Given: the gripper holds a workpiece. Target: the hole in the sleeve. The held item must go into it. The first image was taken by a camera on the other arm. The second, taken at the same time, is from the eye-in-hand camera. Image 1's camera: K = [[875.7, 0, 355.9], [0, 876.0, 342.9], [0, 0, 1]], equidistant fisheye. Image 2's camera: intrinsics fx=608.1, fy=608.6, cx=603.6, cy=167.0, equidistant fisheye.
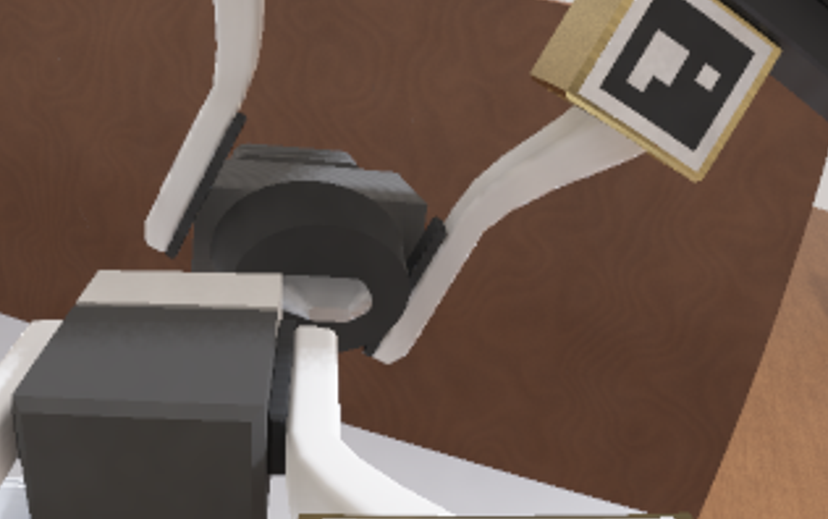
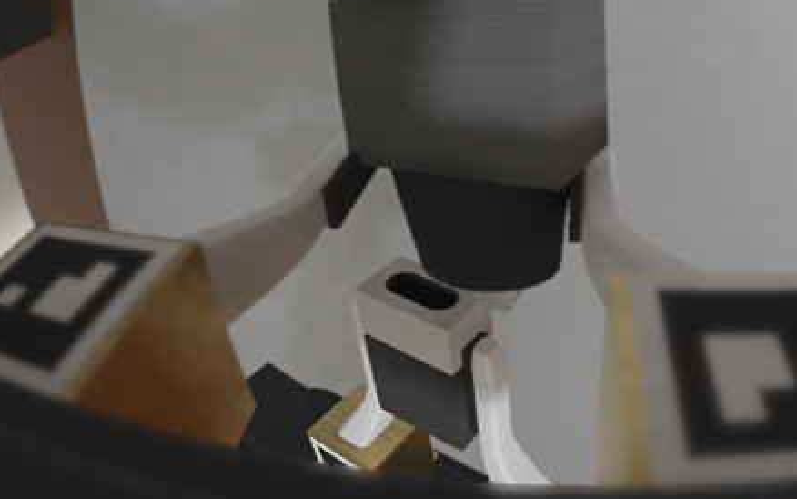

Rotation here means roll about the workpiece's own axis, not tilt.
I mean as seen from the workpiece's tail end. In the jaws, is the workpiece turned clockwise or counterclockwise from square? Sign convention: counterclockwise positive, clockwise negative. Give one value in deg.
-22.4

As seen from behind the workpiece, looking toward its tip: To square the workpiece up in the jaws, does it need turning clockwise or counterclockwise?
Counterclockwise

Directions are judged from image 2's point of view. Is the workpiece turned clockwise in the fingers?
Yes
